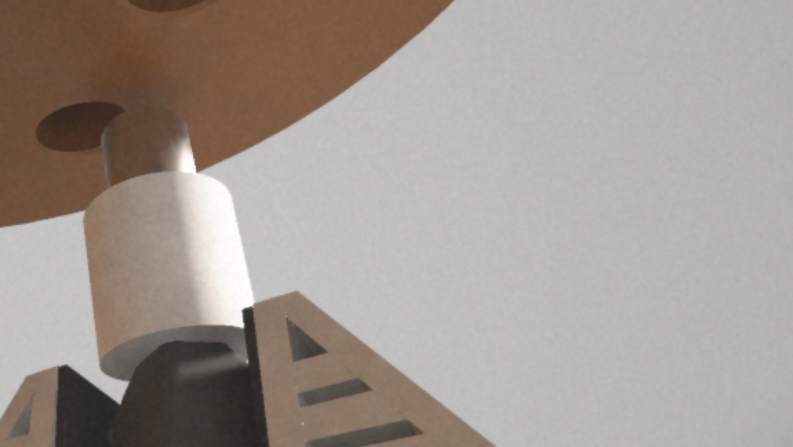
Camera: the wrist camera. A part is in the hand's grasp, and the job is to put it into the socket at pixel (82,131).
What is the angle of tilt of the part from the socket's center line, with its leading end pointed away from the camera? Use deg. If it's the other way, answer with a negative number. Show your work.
If it were straight, the part would be seen about 61° from end-on
It's seen about 53° from end-on
Its tail end leans 61 - 53 = 8° nearer to the camera, so its leading end points further from the camera
=> 8
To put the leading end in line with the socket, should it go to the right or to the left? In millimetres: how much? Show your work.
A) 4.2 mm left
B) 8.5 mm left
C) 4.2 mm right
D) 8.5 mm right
Leading end at (143, 133), socket at (82, 131)
Gap along the axis ≈ 5.0 mm
Pushed straight in, it lands at (136, 102)
Its miss has a component of 58.3 px to the right
Scale that way ≈ 6.87 px/mm
Offset = 58.3 / 6.87 = 8.5 mm
=> B
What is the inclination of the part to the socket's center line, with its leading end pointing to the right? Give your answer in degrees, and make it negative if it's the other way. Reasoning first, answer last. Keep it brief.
Leading end at (143, 133)
30 mm back along its center line: (176, 331)
If it were straight, that would be at (192, 337)
The difference has a component of 15.2 px to the left
At about 8.0 px/mm, that's 15.2 / 8.0 = 1.9 mm
Its tail end leans asin(1.9 / 30) = 4° that way, so its leading end points to the right
=> 4
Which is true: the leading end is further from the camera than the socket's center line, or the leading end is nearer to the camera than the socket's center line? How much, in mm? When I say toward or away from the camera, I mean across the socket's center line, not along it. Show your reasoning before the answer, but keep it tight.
Leading end at (143, 133), socket at (82, 131)
Gap along the axis ≈ 5.0 mm
Pushed straight in, it lands at (136, 102)
Its miss has a component of 14.9 px nearer to the camera
Scale that way ≈ 3.61 px/mm
Offset = 14.9 / 3.61 = 4.1 mm
=> 4.1 mm nearer
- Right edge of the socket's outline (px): (128, 120)
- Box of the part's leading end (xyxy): [102, 106, 184, 158]
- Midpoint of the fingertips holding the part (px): (180, 366)
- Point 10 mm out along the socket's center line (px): (95, 191)
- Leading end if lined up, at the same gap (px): (89, 160)
